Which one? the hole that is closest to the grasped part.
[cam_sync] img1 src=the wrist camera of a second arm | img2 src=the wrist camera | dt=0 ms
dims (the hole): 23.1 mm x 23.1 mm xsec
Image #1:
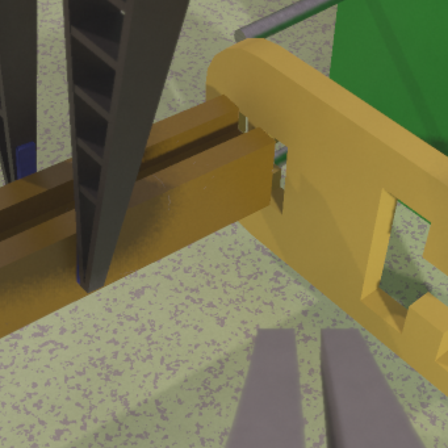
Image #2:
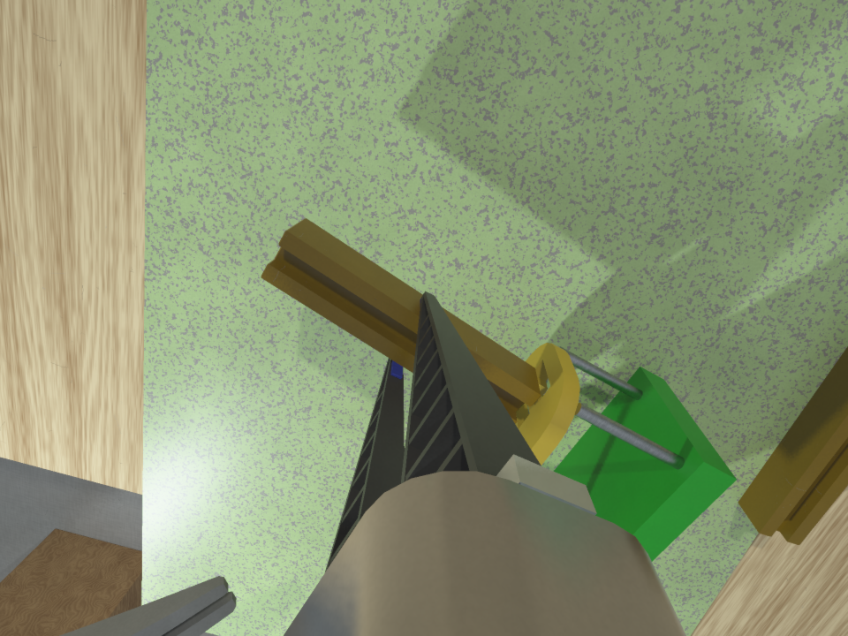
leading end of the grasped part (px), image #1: (248, 149)
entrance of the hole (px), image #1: (254, 159)
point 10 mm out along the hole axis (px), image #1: (225, 175)
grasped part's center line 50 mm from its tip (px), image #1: (71, 230)
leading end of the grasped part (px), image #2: (522, 399)
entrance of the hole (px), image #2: (530, 393)
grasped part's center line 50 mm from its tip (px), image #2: (419, 334)
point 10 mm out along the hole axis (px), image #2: (510, 382)
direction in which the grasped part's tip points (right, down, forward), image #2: [0.83, 0.54, 0.14]
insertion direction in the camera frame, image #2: [0.88, 0.47, 0.10]
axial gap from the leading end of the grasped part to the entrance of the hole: 3.7 mm
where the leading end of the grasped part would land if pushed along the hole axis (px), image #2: (530, 404)
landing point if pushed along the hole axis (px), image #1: (259, 143)
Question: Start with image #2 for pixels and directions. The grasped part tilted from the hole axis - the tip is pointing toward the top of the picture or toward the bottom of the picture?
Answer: down
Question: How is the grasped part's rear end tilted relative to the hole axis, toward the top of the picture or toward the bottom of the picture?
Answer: up
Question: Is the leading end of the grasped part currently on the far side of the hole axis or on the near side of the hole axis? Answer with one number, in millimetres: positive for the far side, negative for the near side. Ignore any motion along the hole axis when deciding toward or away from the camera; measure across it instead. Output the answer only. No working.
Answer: -5.1
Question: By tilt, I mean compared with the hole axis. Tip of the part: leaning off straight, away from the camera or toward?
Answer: Away
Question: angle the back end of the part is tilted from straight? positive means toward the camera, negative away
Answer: +2°
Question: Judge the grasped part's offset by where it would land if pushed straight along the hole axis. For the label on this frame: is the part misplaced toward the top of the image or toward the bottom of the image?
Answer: Bottom
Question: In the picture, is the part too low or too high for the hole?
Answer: It's too low in the picture.
